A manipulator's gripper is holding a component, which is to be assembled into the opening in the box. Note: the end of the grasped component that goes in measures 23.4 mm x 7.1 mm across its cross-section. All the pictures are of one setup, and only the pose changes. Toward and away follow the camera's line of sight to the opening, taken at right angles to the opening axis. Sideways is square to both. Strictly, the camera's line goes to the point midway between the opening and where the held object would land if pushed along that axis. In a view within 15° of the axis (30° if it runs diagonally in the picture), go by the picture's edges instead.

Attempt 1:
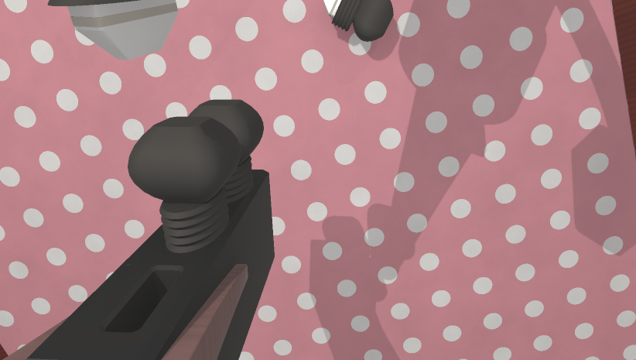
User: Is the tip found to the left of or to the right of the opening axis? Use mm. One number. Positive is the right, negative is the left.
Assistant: 8.8

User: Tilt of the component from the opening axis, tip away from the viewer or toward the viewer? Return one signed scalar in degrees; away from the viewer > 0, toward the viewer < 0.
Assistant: 9.3

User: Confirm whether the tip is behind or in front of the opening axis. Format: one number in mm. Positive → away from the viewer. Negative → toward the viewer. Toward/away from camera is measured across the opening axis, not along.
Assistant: 7.1

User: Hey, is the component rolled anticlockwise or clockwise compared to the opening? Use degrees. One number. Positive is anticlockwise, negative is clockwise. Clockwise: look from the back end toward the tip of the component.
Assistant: -14.8
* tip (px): (140, 53)
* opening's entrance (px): (146, 294)
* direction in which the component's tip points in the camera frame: [0.01, 0.85, 0.53]

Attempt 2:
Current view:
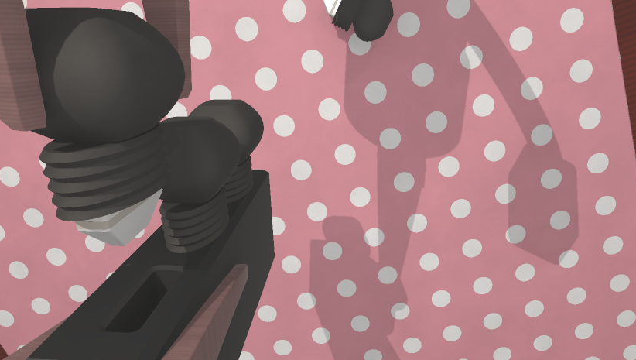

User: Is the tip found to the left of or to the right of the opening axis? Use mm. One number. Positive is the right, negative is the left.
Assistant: -0.4

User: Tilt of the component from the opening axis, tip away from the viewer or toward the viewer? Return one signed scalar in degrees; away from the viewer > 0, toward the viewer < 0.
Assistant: 0.0

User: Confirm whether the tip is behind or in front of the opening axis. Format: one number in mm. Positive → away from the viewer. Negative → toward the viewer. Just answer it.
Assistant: 0.2

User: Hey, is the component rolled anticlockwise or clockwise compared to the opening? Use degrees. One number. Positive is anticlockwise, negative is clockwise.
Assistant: -0.7
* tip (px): (131, 234)
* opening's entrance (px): (146, 294)
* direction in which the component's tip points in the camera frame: [0.01, 0.93, 0.36]

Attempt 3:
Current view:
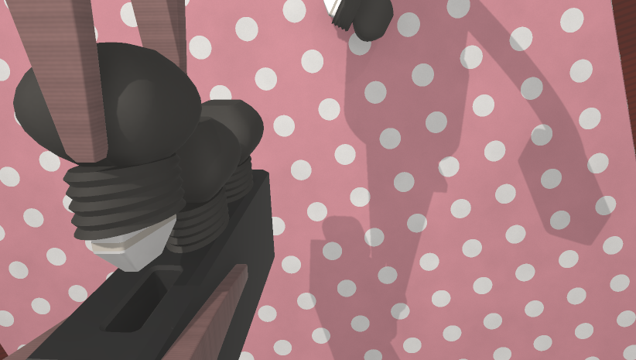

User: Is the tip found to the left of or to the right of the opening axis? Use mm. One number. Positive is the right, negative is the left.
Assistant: 1.0

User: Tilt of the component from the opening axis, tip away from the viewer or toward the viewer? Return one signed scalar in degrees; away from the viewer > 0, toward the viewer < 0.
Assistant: -8.7

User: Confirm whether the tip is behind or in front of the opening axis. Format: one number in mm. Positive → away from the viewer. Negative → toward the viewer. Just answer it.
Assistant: -2.8

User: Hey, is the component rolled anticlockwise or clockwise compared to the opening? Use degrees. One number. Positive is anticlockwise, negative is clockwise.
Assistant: -1.2
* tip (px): (144, 261)
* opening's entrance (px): (146, 294)
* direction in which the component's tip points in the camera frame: [0.04, 0.98, 0.21]

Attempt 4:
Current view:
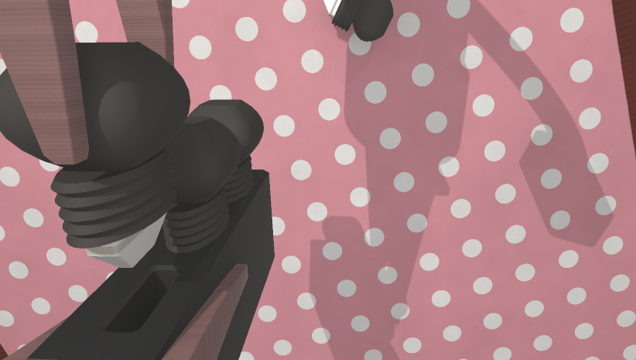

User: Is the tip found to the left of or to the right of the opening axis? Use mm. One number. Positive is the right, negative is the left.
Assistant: 0.0

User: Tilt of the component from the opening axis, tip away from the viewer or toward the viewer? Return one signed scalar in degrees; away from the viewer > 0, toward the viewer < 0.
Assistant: 0.0

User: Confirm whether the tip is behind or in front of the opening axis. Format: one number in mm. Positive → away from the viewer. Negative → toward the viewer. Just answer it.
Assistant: 0.0

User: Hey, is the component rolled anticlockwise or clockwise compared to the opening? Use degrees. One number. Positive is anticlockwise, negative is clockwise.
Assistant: 0.0
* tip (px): (137, 255)
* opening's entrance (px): (146, 294)
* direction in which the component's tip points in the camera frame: [0.01, 0.93, 0.36]

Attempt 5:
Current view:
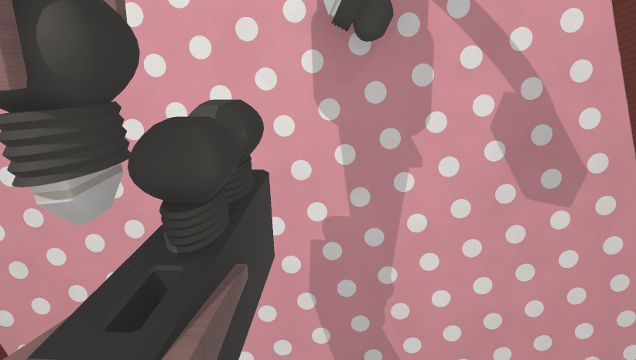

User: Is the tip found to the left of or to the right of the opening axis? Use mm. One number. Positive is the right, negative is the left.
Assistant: -6.9

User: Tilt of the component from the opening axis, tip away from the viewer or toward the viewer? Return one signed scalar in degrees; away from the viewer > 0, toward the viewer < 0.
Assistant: -6.5

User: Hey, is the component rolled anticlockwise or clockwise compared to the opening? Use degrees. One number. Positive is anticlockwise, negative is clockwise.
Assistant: 8.2
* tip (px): (93, 215)
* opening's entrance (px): (146, 294)
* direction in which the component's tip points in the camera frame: [0.08, 0.96, 0.28]

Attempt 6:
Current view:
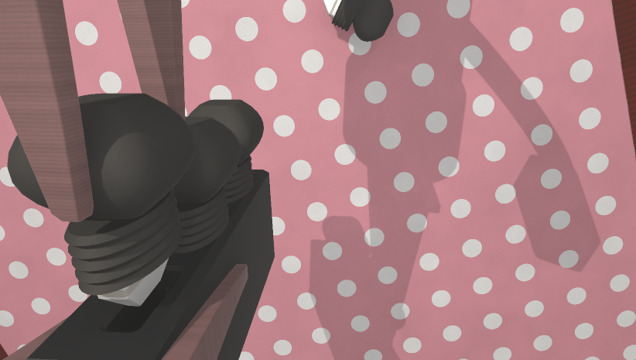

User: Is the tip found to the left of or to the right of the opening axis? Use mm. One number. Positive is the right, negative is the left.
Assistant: -0.2

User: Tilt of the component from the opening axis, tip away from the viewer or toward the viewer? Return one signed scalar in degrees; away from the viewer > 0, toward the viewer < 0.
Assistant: 0.3

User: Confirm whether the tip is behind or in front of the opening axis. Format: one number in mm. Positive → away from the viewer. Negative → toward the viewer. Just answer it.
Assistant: 0.3

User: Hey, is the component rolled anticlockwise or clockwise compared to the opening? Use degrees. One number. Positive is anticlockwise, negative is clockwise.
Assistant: 0.0
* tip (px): (145, 291)
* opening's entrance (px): (146, 294)
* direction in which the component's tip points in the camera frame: [0.01, 0.93, 0.37]

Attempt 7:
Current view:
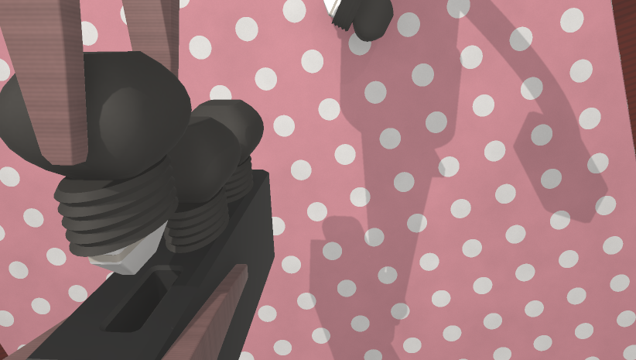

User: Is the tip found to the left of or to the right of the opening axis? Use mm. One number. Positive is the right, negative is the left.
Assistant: 0.1

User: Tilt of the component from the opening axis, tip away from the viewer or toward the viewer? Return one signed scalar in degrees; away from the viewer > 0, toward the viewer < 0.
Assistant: -0.1

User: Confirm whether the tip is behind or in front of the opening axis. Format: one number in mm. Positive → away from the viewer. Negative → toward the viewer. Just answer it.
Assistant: -0.1

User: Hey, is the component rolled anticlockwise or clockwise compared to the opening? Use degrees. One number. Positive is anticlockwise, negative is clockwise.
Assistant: 0.0
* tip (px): (139, 261)
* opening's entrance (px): (146, 294)
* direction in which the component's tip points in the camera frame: [0.01, 0.93, 0.36]

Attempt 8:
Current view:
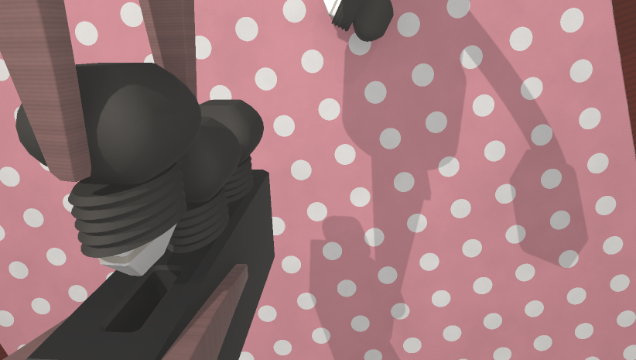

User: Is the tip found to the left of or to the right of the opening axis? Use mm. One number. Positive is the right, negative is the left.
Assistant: 1.8

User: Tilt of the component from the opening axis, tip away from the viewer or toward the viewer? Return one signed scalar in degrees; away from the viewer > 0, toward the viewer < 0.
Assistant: -0.3

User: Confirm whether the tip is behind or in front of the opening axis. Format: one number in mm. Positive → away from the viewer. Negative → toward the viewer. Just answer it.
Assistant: 2.4

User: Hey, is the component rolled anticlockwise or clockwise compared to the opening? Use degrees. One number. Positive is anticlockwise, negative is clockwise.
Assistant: -3.0
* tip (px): (147, 263)
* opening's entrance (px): (146, 294)
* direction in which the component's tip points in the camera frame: [0.00, 0.94, 0.35]
